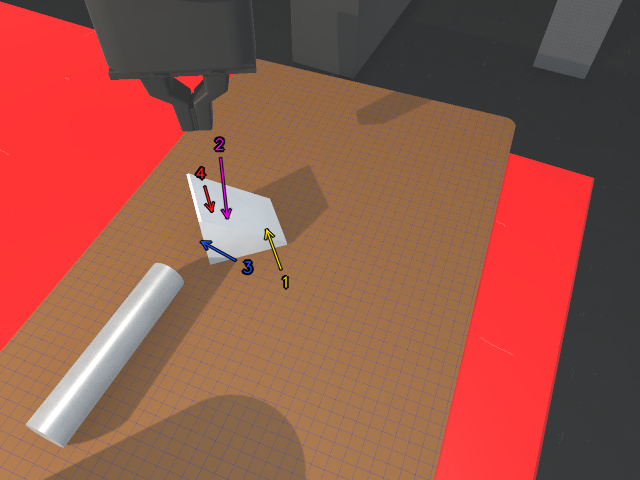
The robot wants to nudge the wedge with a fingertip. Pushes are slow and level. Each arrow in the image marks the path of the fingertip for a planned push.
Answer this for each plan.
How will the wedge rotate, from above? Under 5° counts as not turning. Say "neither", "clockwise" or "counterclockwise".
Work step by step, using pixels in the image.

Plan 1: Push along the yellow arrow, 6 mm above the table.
Center of mass: (227, 219)
Path: (280, 269) to (266, 230)
Looking along the push, its line passes 27 mm right of the center of mass.
Pushing on the right turns it counterclockwise.
Answer: counterclockwise
